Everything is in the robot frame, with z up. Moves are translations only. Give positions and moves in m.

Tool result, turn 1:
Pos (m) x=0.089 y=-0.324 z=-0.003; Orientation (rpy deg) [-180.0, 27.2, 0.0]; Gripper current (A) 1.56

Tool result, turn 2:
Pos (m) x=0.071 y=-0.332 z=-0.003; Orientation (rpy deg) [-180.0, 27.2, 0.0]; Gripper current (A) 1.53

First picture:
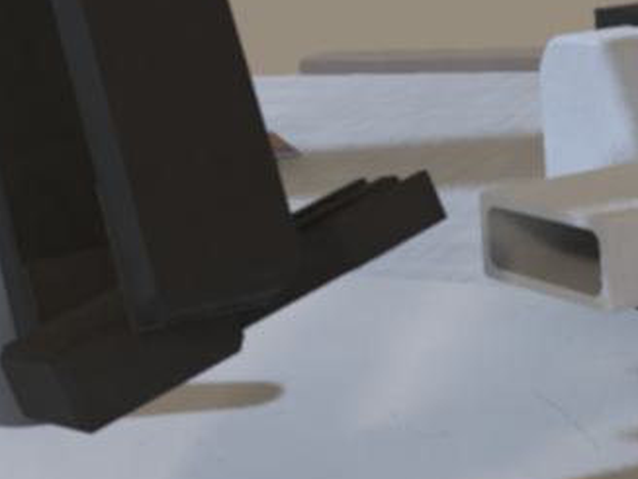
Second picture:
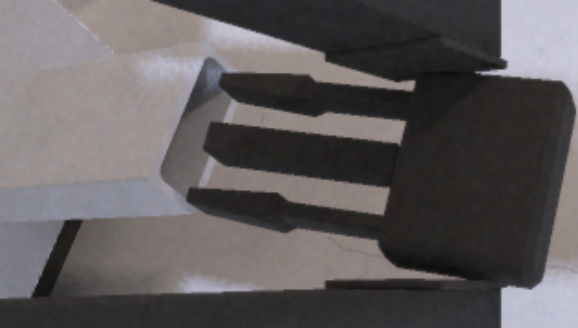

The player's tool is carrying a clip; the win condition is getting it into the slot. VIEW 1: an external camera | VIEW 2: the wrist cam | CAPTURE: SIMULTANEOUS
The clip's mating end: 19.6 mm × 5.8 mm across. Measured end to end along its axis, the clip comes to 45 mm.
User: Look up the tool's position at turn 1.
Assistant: x=0.089 y=-0.324 z=-0.003
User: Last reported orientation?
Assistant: [-180.0, 27.2, 0.0]
